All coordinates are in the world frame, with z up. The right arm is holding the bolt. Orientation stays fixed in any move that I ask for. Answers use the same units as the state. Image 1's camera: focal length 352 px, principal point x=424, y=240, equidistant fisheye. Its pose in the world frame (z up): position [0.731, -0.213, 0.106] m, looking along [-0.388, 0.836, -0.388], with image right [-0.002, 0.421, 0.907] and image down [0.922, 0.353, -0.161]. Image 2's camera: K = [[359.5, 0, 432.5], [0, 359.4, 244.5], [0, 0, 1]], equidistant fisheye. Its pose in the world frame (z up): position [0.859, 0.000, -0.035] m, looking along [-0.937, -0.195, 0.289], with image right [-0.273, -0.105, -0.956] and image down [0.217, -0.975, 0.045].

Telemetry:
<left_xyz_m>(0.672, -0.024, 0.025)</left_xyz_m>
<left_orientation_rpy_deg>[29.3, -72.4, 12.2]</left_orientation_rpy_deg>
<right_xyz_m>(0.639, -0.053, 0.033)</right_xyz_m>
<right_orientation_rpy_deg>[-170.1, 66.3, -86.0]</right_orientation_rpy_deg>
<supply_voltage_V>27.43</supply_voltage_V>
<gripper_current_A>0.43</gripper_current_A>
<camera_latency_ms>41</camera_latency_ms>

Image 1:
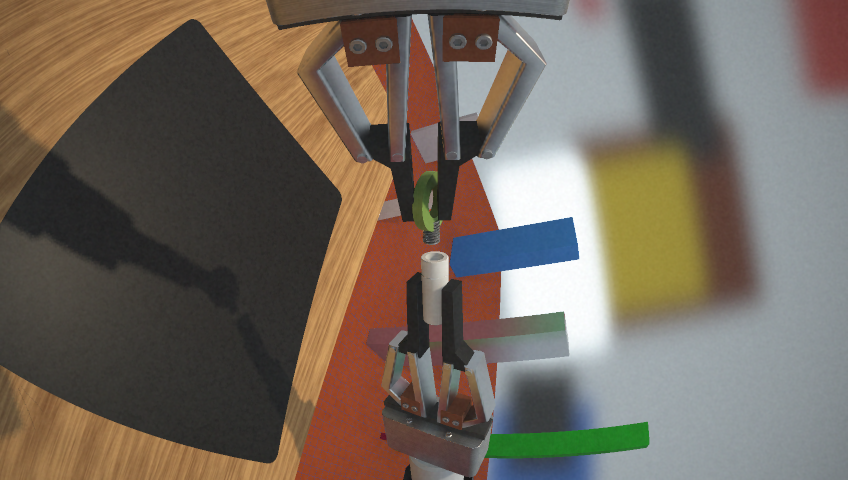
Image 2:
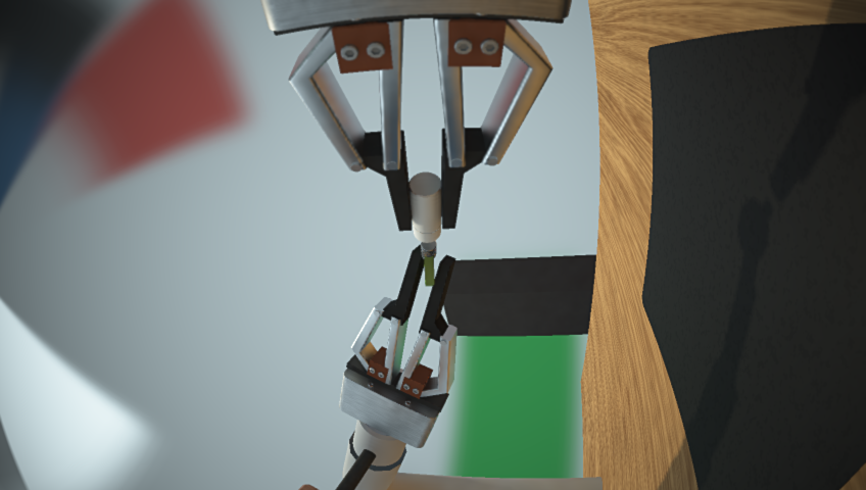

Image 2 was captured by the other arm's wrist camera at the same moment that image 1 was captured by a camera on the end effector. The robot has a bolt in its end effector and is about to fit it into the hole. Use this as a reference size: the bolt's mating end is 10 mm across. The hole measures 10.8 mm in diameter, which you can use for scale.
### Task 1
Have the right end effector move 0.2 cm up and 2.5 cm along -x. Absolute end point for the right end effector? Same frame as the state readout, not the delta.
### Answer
(0.614, -0.053, 0.035)
